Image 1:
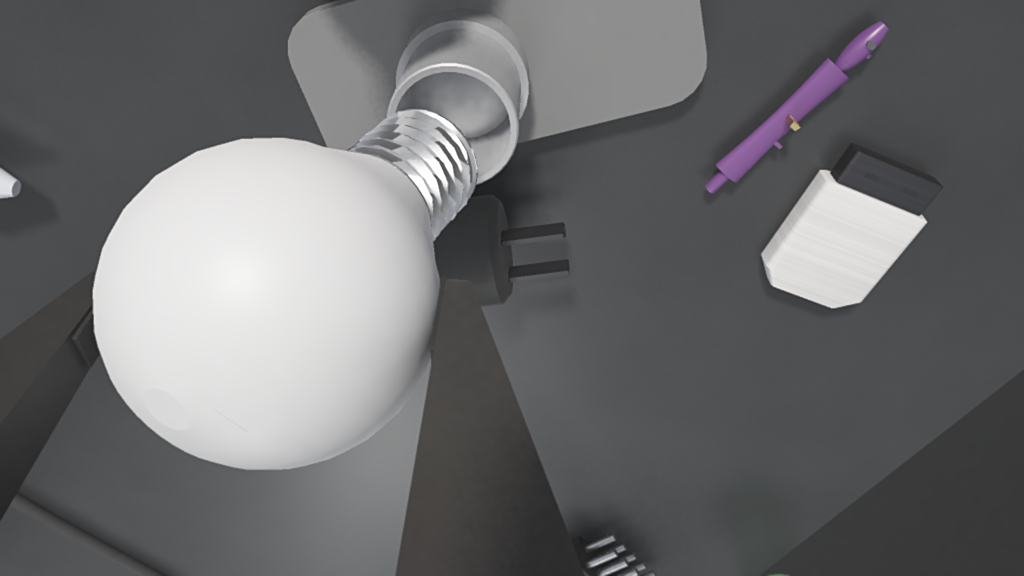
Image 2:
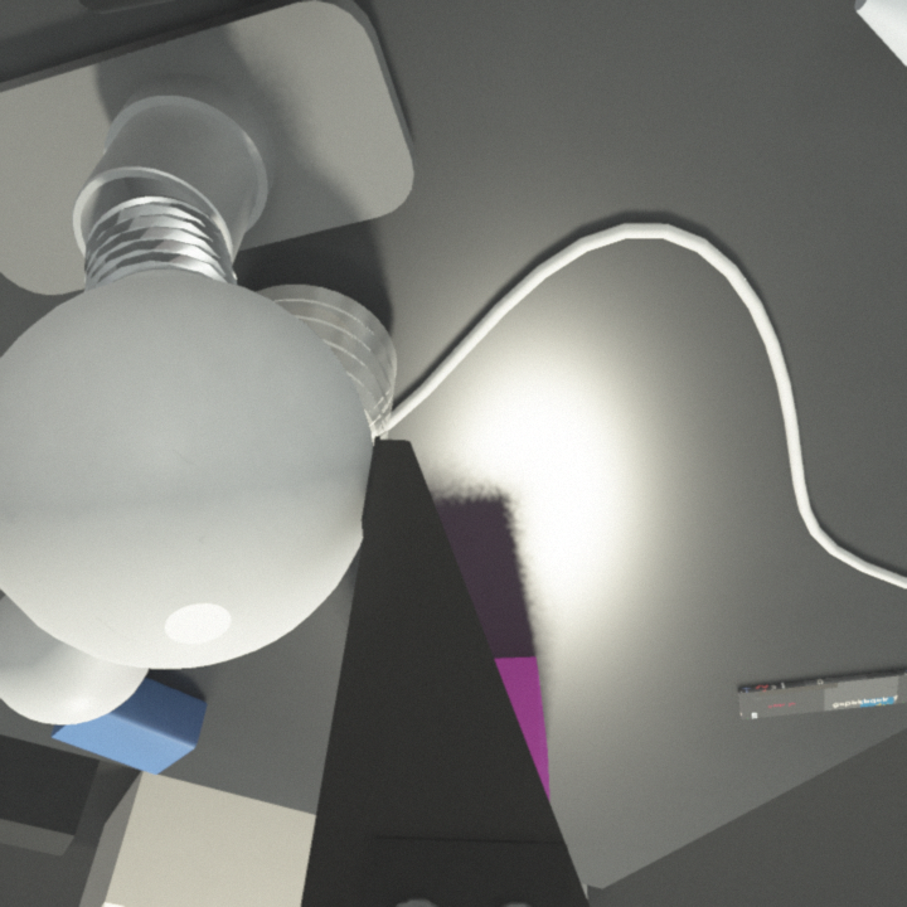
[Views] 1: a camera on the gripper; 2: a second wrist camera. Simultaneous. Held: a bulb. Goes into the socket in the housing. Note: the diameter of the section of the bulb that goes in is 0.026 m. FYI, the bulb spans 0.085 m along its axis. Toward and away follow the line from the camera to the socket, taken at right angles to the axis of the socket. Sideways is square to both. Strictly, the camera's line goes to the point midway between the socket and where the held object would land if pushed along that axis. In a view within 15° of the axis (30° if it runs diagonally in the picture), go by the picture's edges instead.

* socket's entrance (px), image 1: (452, 129)
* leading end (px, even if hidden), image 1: (427, 160)
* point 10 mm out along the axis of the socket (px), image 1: (448, 147)
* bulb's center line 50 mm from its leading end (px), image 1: (305, 277)
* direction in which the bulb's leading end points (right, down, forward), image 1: [0.34, -0.54, 0.77]
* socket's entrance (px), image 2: (152, 241)
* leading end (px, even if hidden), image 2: (158, 255)
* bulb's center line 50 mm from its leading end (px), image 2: (177, 433)
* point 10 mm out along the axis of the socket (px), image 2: (137, 269)
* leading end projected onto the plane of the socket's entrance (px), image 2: (172, 226)
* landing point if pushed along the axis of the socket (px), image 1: (433, 142)
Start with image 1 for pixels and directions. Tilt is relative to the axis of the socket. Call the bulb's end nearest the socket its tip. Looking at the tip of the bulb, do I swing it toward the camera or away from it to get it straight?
Away
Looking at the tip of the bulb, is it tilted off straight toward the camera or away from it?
Toward
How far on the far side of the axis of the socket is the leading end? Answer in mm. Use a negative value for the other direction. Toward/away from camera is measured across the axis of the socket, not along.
4.5
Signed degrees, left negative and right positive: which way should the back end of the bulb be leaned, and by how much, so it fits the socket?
+18°
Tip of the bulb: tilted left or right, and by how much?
Right by 18°
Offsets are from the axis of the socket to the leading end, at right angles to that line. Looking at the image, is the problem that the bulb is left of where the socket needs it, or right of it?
It's left of it.
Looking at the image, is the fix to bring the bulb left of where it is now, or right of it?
The fix is to bring it right.
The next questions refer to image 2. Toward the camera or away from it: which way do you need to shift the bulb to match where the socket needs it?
Away
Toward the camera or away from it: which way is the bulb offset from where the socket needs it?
Toward
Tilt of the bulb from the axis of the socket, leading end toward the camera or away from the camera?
away
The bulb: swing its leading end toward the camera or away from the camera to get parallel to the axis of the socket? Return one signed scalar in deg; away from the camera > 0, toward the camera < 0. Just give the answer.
-11
